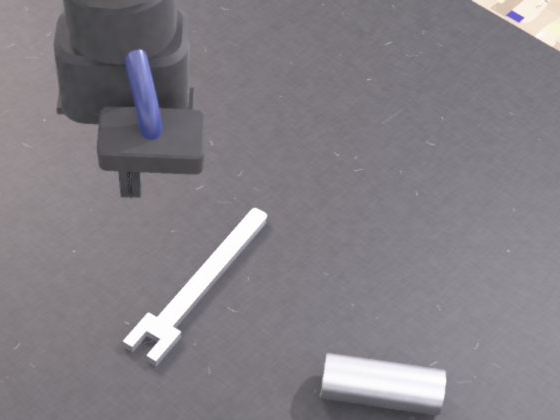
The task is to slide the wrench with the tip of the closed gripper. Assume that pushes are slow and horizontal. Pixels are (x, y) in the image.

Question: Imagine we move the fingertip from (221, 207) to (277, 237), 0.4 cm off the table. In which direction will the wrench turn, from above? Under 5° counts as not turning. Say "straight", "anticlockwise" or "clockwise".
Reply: clockwise
